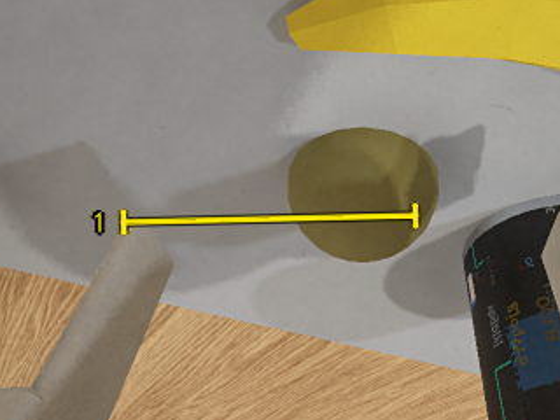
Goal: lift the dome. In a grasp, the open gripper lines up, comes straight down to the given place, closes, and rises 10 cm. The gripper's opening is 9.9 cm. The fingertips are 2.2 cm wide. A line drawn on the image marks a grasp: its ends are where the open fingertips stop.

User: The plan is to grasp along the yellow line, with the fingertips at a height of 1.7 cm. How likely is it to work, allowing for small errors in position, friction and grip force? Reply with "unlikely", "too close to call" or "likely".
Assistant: unlikely
